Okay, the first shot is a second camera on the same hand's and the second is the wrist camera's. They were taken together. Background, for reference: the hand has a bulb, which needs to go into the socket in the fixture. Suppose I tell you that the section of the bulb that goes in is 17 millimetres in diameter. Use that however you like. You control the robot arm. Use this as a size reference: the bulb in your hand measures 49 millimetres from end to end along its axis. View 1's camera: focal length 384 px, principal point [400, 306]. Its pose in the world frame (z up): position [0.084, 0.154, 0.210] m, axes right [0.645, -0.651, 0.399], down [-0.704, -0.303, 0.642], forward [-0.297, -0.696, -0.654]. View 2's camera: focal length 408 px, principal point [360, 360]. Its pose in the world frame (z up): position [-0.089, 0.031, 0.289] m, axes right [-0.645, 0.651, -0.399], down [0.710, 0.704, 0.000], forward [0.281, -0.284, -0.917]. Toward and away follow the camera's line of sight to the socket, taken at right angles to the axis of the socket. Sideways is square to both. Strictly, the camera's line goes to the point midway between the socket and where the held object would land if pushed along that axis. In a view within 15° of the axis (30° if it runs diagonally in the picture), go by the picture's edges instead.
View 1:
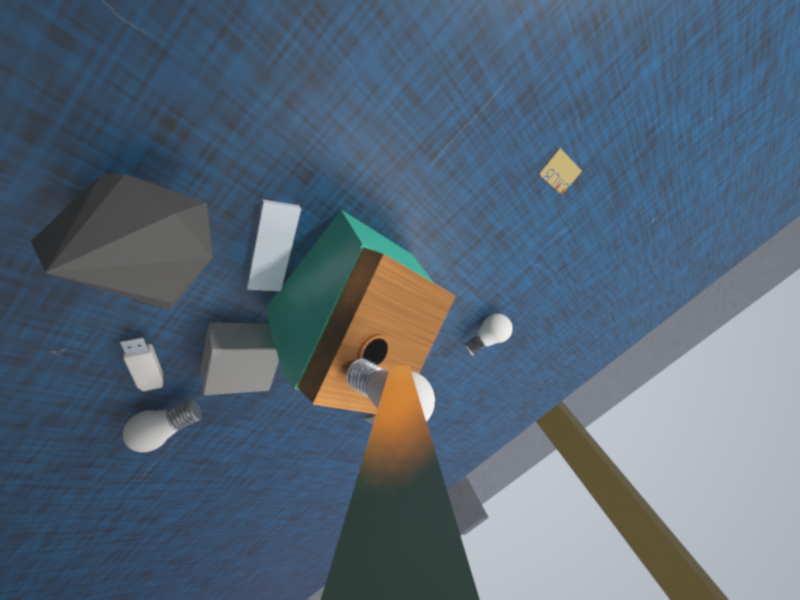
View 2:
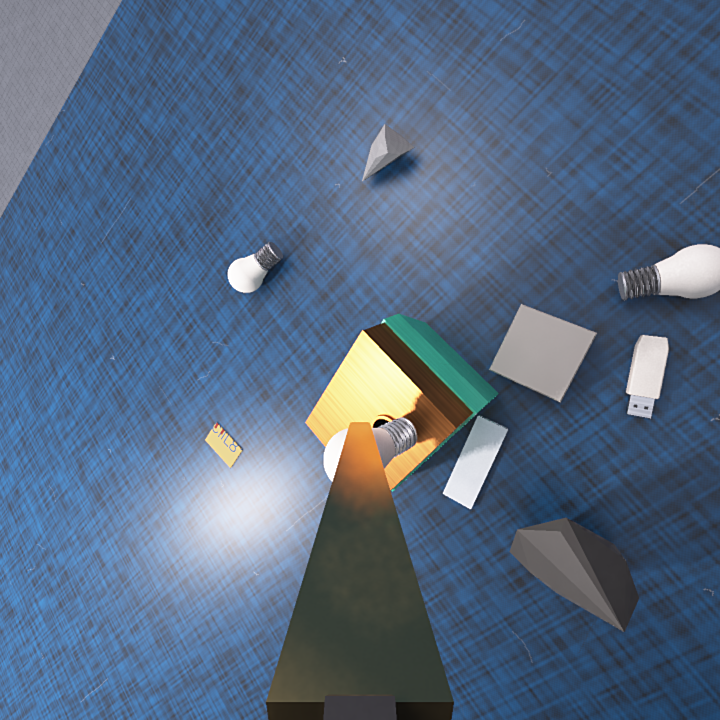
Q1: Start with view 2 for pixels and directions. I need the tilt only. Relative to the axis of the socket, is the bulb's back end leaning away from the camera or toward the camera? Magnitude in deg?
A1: Away, 5.1°
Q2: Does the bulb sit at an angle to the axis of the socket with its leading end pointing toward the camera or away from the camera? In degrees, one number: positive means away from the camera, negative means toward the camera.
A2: -5.1
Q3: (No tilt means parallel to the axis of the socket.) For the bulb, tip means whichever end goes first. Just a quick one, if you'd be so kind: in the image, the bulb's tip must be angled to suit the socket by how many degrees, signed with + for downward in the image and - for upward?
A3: -7.1°
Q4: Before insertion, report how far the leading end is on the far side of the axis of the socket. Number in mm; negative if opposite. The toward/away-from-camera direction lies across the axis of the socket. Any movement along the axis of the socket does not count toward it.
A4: -14.2
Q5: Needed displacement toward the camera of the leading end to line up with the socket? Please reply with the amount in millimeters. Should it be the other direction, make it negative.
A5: -14.2
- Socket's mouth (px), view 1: [375, 352]
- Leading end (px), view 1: [356, 372]
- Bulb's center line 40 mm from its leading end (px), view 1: [412, 404]
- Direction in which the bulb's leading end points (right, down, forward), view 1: [-0.74, -0.28, 0.62]
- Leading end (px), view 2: [405, 432]
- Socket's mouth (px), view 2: [385, 433]
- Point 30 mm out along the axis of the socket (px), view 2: [349, 459]
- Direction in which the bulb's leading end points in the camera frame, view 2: [0.74, -0.24, 0.63]
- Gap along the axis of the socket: 1.3 mm
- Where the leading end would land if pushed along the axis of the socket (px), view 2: [407, 431]
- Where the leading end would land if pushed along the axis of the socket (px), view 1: [355, 371]
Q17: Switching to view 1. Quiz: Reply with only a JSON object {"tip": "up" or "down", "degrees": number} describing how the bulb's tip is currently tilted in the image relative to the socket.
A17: {"tip": "down", "degrees": 5.8}
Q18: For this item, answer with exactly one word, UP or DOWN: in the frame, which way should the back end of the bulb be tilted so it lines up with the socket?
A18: DOWN
